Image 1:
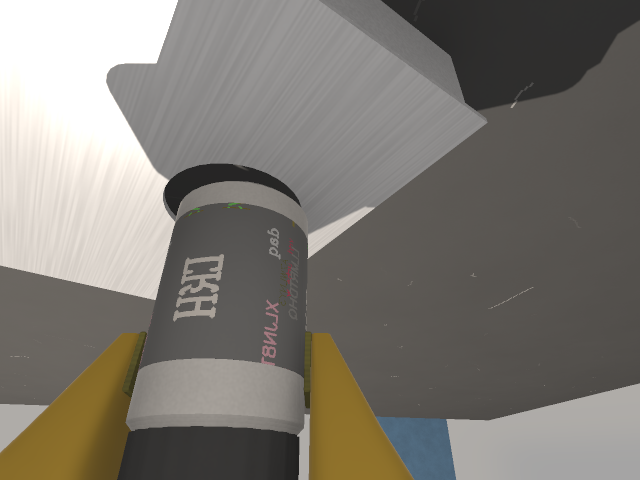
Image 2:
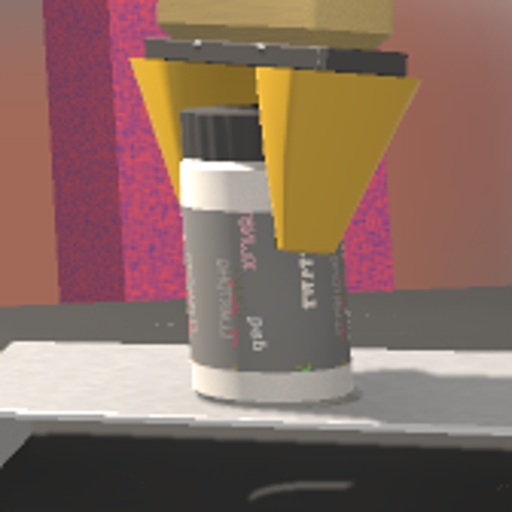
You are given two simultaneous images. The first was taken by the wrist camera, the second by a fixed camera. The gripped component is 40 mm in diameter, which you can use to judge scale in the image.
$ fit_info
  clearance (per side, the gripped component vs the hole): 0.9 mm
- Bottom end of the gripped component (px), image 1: x=245, y=218
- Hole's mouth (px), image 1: x=234, y=211
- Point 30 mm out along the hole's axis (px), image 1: x=220, y=301
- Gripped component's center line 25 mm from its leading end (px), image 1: x=236, y=290
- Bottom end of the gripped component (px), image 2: x=272, y=395
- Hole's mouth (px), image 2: x=280, y=392
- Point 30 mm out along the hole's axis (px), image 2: x=273, y=276
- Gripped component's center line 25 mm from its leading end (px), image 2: x=266, y=297
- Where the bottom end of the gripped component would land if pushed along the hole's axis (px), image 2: x=272, y=395
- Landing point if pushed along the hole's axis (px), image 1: x=245, y=218

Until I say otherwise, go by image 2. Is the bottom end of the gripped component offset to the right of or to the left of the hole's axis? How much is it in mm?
2.0 mm left

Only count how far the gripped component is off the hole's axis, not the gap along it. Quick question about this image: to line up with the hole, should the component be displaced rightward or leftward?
It should be displaced rightward.

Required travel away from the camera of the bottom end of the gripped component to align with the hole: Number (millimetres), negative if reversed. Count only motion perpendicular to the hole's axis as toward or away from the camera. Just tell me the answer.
4.3

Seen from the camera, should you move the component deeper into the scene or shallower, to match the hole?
Deeper

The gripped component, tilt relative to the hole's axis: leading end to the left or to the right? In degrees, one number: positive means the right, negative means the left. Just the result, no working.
0
